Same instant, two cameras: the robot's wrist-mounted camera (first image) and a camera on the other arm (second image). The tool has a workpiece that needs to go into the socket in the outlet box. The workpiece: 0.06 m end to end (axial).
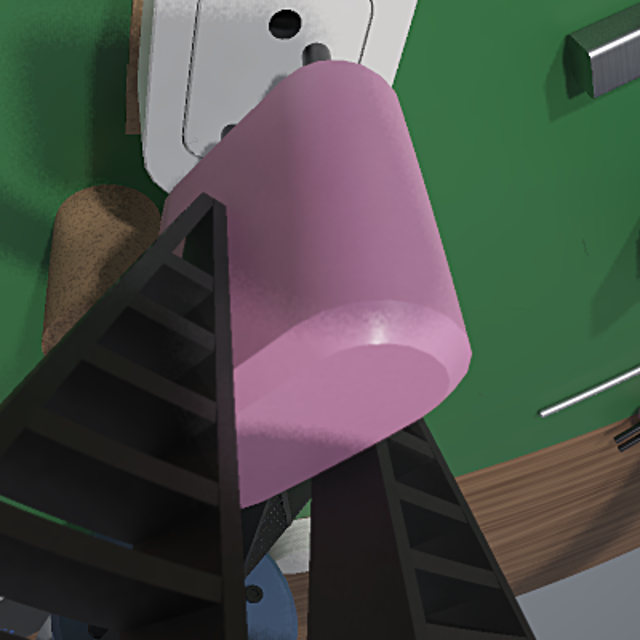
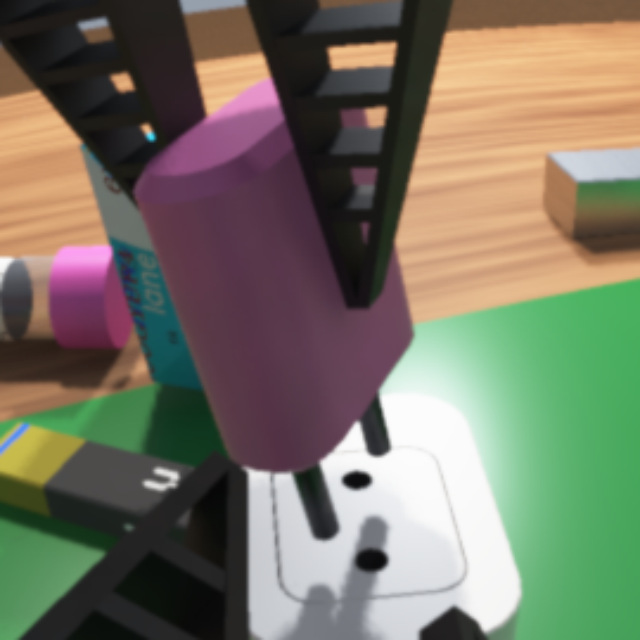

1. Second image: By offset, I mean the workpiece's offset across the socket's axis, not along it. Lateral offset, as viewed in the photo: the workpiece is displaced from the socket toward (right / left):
Left

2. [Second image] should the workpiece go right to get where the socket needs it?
yes

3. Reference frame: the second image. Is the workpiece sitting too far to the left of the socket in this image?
Yes

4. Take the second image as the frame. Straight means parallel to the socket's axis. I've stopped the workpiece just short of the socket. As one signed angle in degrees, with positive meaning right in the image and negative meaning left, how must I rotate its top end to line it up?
11°

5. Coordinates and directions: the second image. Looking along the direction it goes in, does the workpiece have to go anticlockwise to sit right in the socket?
Yes
